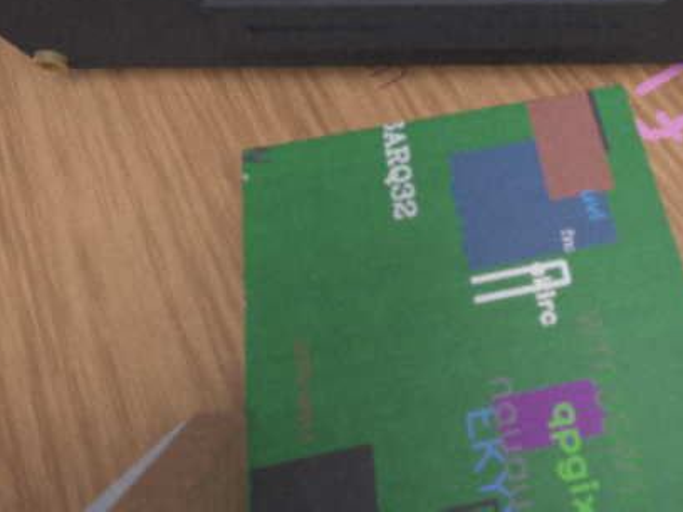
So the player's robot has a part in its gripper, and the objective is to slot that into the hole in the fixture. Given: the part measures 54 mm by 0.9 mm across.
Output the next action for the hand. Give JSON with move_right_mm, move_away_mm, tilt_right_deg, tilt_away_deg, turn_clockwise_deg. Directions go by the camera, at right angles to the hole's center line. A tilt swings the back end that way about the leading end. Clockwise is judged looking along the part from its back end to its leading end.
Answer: {"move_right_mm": -0.8, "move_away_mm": -2.1, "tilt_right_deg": -11, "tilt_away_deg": 1, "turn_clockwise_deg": -1}
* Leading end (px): (437, 116)
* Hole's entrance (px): (434, 28)
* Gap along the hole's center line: 13 mm
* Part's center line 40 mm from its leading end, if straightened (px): (425, 447)
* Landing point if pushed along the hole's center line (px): (440, 35)
